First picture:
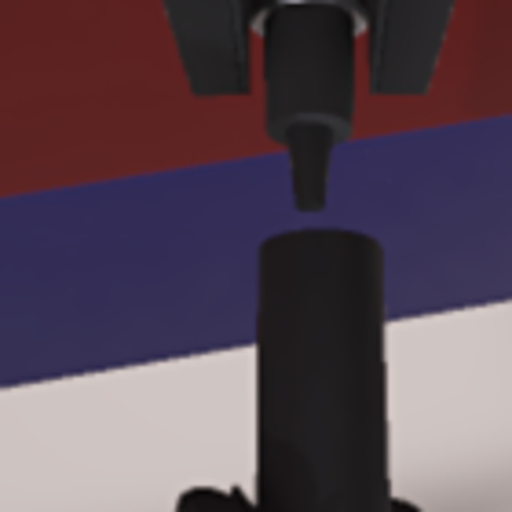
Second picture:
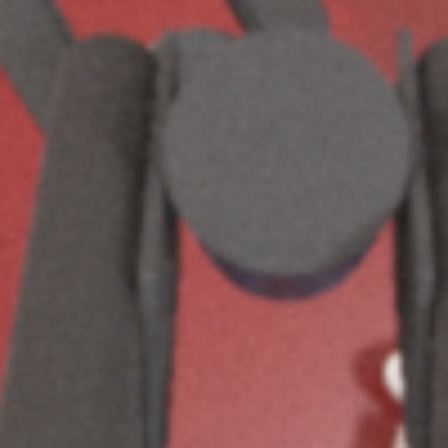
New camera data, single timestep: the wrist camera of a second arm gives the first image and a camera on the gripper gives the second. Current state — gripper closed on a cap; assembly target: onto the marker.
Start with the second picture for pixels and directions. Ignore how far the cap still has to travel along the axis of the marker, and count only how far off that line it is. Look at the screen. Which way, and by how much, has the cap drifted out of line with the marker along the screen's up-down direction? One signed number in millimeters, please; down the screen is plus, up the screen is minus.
+11 mm

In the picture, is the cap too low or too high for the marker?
It's too low in the picture.

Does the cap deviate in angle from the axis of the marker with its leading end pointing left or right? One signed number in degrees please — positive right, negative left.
0

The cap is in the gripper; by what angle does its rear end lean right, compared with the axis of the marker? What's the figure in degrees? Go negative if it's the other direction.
0

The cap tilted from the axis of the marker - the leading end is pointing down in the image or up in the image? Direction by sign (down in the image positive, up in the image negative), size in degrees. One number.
0
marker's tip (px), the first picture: (310, 207)
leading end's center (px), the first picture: (320, 247)
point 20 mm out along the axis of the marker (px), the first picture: (311, 399)
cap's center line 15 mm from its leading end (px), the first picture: (321, 377)
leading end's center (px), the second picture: (286, 210)
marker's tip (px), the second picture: (190, 72)
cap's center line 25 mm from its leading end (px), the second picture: (286, 187)
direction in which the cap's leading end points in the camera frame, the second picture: [0.00, 0.14, 0.99]
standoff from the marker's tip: 0 mm
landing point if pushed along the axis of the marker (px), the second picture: (286, 210)
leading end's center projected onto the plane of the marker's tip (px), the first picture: (320, 246)

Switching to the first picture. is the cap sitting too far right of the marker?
yes

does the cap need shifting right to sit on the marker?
no
